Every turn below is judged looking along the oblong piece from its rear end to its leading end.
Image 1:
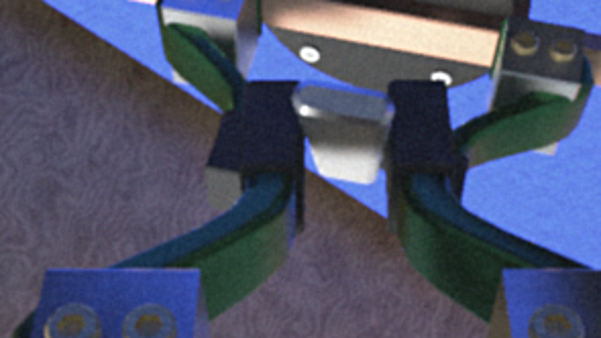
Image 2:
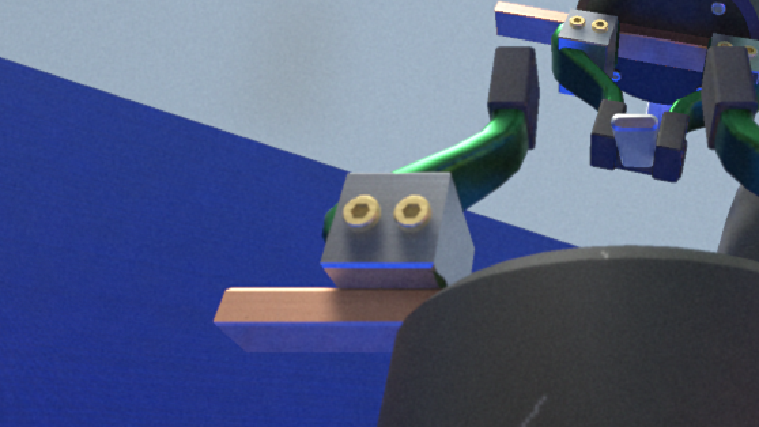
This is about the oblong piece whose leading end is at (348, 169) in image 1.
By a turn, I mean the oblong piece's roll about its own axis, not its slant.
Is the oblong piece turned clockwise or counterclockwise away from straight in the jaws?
clockwise
